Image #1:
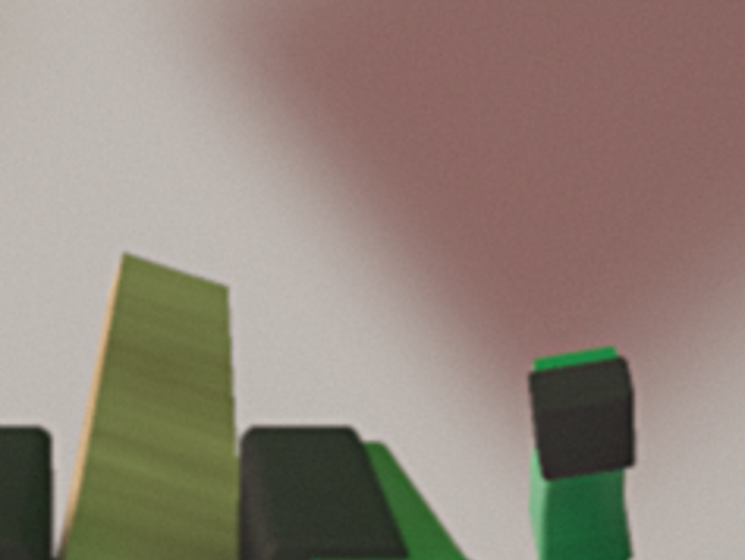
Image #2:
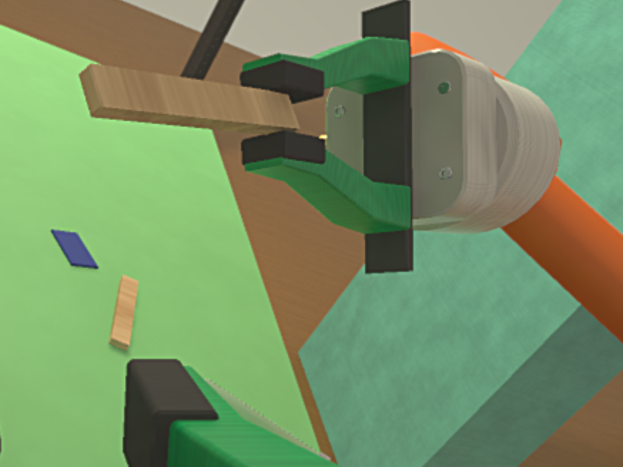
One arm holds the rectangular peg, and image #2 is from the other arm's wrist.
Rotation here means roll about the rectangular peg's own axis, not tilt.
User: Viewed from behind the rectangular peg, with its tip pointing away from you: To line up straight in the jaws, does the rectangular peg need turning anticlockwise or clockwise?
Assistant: anticlockwise
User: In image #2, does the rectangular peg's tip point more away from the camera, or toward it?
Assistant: toward
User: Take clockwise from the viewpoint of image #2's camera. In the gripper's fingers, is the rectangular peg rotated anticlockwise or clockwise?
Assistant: anticlockwise
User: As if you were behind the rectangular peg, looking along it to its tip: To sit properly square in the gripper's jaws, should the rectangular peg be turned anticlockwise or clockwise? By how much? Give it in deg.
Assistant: 18 degrees anticlockwise
